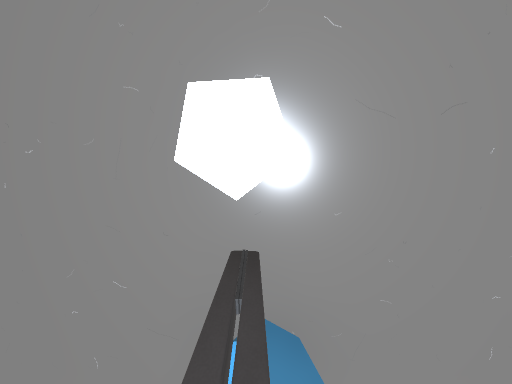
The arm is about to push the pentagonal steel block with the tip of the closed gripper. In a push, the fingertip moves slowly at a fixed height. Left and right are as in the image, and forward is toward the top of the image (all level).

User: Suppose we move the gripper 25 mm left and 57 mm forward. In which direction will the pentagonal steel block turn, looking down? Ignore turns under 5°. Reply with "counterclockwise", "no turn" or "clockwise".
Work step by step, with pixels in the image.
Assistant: The push goes from (245, 256) to (192, 148).
In the image, it goes mostly up.
The center of mass is at (237, 137).
The push's line passes left of the center of mass.
Pushing up, left of the center of mass, turns it clockwise.
Answer: clockwise
